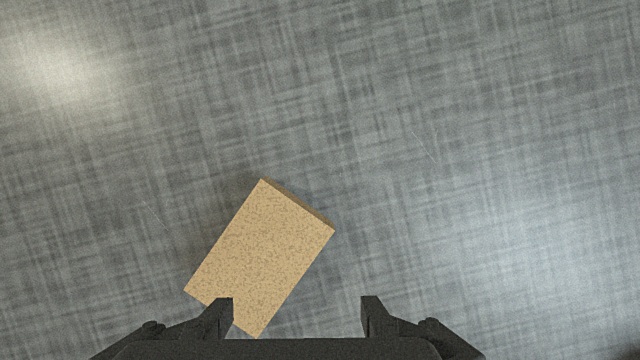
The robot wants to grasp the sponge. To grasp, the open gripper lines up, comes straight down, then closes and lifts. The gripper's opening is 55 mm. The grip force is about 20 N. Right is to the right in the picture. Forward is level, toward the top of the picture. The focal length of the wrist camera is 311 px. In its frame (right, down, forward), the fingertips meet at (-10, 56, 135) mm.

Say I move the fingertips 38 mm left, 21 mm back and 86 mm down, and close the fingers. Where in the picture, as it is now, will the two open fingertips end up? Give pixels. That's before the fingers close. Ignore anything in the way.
(213, 278) and (290, 277)

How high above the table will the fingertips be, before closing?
15 mm

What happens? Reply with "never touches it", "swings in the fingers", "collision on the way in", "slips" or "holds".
collision on the way in

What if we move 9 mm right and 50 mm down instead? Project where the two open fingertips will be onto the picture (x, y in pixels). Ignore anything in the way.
(271, 267) and (364, 266)

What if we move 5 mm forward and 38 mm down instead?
(252, 266) and (351, 265)

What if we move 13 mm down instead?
(241, 295) and (356, 294)
